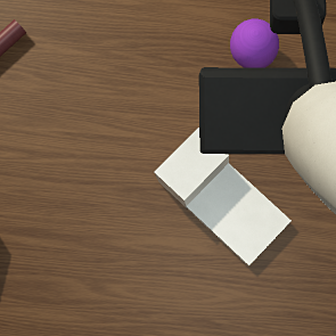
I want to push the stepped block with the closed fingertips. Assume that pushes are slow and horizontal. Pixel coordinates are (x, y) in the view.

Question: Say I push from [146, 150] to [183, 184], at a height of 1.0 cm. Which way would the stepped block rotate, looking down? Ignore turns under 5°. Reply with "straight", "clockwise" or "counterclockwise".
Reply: counterclockwise
